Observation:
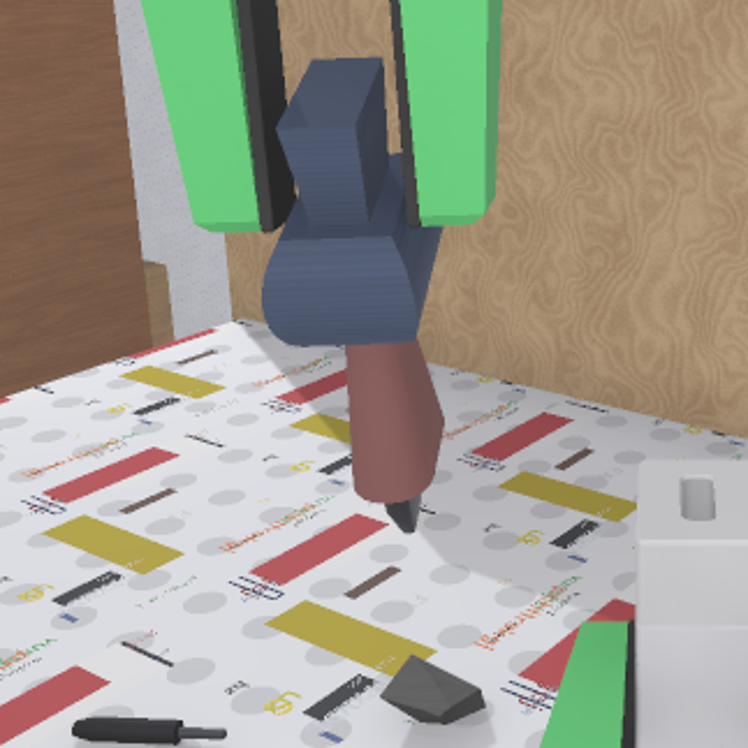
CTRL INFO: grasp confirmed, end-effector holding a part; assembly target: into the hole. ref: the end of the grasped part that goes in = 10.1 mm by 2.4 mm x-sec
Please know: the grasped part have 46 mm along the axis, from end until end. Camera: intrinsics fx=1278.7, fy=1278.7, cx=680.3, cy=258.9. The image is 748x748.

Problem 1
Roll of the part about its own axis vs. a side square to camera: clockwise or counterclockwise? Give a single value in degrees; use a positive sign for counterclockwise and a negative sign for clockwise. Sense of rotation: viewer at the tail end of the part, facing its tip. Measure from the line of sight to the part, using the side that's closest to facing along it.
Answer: -16
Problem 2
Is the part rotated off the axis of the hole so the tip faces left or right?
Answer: right
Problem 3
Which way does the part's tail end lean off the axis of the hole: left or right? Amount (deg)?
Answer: left, 4°
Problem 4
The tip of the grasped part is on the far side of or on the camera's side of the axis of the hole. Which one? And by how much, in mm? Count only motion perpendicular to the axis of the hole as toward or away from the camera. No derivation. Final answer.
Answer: camera's side, 7.4 mm
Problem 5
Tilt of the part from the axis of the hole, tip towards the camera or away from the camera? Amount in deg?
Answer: away, 18°
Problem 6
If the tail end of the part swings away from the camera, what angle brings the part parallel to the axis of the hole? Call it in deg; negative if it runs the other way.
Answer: 18
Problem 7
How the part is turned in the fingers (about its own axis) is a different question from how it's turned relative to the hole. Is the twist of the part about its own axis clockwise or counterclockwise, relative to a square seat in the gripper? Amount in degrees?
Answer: 0°
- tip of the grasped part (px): (412, 514)
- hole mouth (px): (698, 496)
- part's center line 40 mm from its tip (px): (345, 161)
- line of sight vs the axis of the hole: 65°
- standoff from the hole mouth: 2.7 mm
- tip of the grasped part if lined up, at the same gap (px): (699, 473)
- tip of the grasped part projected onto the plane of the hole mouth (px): (413, 539)
